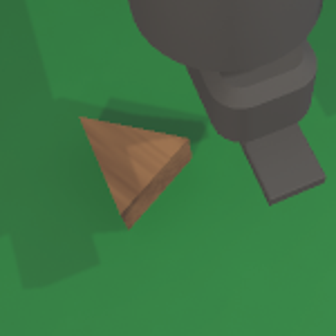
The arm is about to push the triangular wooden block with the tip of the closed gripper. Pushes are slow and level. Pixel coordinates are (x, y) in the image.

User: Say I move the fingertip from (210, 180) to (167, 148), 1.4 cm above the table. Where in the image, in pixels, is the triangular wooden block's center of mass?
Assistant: (132, 164)

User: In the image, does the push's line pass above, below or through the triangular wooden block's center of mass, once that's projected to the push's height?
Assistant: Above it

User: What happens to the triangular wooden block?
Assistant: It slides, and turns counterclockwise by about 25° (seen from above).
